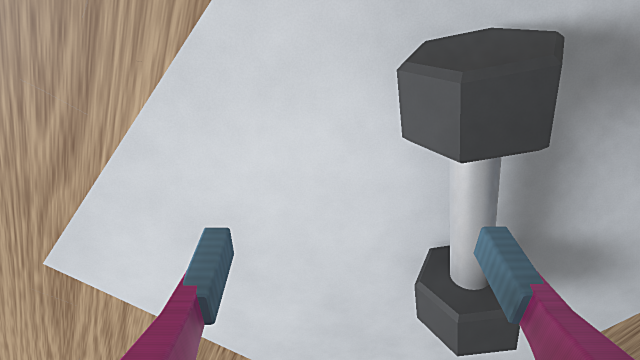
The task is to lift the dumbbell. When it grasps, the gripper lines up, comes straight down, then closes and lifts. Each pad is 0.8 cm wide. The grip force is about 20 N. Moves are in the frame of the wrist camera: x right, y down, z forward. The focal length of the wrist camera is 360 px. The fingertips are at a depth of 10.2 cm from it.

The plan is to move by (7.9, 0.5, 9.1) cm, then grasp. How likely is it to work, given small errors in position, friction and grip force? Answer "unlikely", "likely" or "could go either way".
unlikely

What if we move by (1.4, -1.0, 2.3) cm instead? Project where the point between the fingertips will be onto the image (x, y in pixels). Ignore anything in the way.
(387, 201)

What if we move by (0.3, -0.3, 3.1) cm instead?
(355, 218)

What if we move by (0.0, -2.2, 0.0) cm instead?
(354, 164)

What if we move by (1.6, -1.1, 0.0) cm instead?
(410, 202)

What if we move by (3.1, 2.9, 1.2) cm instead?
(448, 325)

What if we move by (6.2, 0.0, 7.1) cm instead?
(469, 215)

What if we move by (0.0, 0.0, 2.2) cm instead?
(348, 229)

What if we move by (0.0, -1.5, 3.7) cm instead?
(344, 184)
